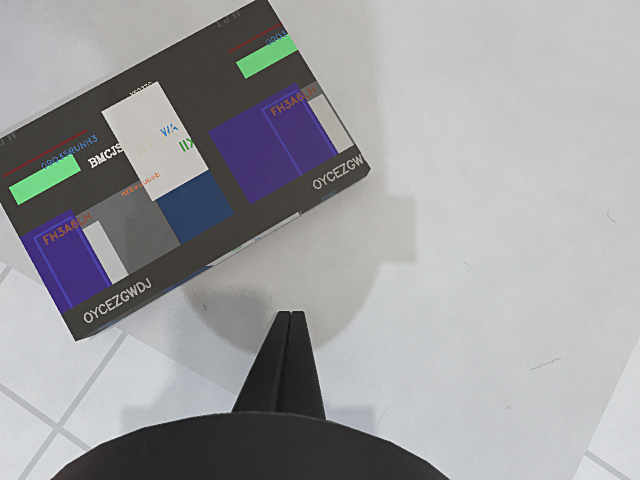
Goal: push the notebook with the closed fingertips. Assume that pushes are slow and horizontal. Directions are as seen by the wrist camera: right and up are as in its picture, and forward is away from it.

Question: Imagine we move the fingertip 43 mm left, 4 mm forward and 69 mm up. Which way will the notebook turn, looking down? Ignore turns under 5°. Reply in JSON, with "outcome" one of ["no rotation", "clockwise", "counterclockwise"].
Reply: {"outcome": "counterclockwise"}
